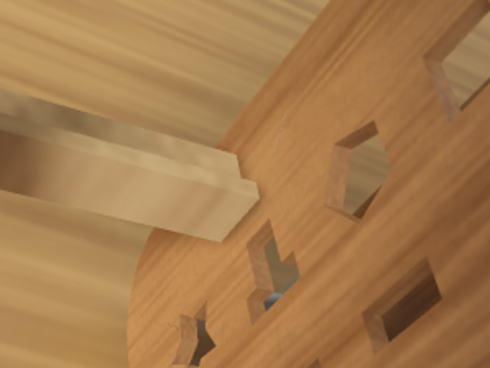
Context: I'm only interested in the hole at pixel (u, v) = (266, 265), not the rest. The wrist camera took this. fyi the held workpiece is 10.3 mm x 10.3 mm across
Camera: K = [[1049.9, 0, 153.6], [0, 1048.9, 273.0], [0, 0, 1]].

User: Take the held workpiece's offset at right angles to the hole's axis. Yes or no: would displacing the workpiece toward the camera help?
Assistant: Yes
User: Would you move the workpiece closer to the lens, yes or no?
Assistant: Yes
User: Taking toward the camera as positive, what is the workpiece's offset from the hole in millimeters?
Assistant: -10.1 mm
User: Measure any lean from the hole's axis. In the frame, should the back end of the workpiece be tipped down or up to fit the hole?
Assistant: down
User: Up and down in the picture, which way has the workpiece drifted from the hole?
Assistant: Up
